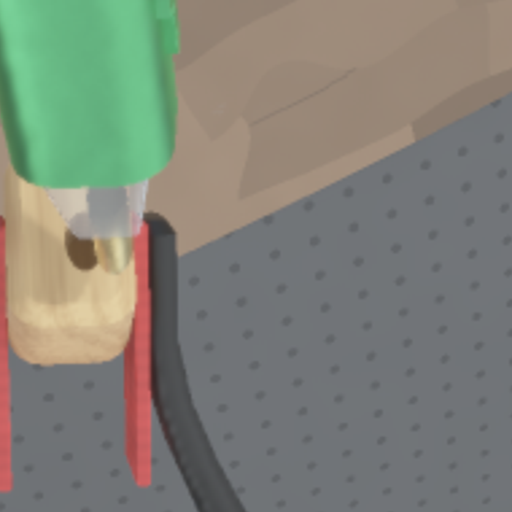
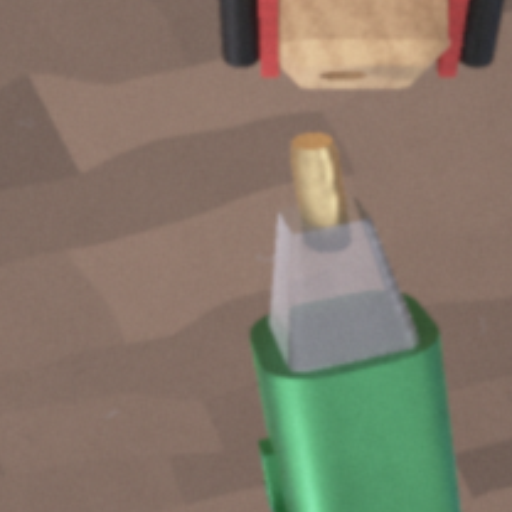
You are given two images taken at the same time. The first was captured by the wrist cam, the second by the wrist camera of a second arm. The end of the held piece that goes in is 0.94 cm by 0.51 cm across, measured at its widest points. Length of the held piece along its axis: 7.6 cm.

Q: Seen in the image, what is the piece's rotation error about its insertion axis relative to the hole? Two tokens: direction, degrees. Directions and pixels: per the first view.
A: clockwise 9
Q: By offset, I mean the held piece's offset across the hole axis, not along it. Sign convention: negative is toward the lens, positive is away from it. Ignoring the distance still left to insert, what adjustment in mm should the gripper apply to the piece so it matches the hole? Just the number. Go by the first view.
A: 6
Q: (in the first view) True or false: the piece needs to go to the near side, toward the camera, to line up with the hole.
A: False
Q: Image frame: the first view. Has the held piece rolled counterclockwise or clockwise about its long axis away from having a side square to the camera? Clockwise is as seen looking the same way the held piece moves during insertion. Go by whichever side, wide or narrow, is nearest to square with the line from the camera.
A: Clockwise
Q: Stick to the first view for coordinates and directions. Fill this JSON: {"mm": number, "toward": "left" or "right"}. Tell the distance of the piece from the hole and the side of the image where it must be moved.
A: {"mm": 5, "toward": "left"}
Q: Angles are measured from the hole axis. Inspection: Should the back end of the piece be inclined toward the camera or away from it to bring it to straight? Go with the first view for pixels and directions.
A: The back end should be inclined 15° toward the camera.
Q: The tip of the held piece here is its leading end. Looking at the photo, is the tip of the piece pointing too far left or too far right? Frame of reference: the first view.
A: It's pointing too far right.
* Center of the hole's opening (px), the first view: (83, 241)
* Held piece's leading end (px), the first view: (116, 254)
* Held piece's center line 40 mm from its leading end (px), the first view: (76, 14)
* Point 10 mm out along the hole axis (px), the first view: (87, 206)
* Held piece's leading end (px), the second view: (312, 141)
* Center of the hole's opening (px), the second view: (342, 75)
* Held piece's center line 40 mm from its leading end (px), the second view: (361, 461)
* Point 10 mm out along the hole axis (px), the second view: (343, 163)
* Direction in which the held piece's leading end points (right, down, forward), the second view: [-0.15, -0.97, -0.18]
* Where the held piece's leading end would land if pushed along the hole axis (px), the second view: (311, 69)
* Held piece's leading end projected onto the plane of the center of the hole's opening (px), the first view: (112, 280)
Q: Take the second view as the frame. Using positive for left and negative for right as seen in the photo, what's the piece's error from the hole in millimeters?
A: +3 mm
